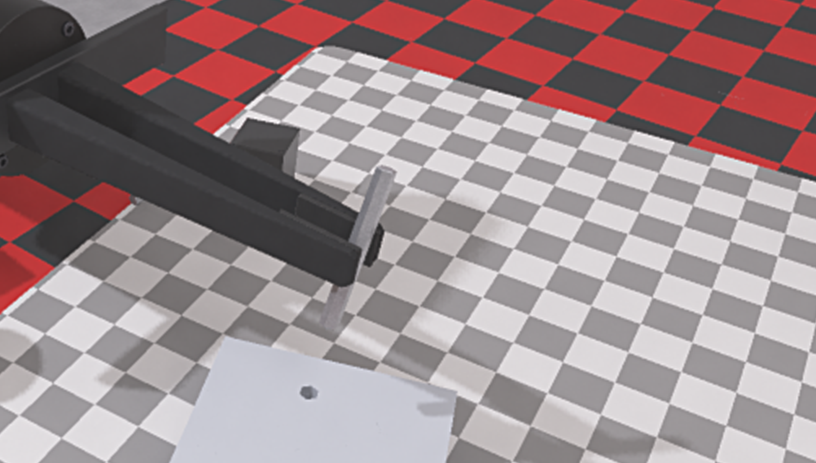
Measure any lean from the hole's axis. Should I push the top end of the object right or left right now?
Left

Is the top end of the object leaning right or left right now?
Right

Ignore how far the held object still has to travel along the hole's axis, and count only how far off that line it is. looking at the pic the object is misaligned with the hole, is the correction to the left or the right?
to the left

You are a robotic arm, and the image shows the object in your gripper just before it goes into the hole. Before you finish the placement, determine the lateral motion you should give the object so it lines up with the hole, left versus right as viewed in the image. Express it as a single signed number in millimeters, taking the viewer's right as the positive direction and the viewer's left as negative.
-2.4 mm

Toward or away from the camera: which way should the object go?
Away from the camera

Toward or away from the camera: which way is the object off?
Toward the camera

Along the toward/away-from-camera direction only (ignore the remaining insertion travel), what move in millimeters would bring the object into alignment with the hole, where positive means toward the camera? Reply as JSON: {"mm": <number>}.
{"mm": -2.0}

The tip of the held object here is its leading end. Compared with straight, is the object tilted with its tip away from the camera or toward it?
It's tilted with its tip toward the camera.
